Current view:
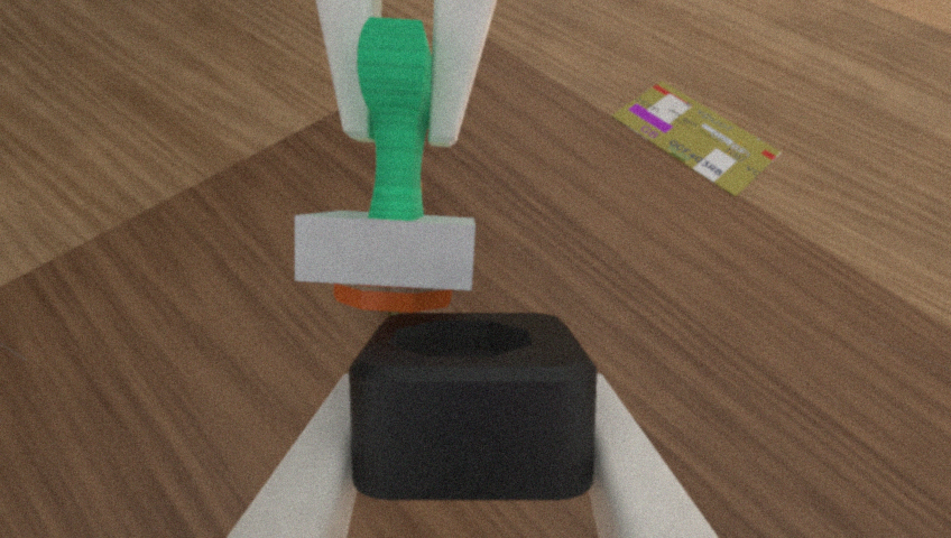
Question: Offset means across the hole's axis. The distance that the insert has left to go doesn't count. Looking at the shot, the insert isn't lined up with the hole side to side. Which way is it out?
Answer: Left
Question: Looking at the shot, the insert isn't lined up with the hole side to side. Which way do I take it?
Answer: Right
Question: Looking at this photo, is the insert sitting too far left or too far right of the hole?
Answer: It's sitting too far left.
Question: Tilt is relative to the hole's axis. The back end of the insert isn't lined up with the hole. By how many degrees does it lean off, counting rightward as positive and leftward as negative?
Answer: +3°
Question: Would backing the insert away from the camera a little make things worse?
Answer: Yes
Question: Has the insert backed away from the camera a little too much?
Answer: Yes
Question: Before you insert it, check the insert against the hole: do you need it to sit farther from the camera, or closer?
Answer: Closer
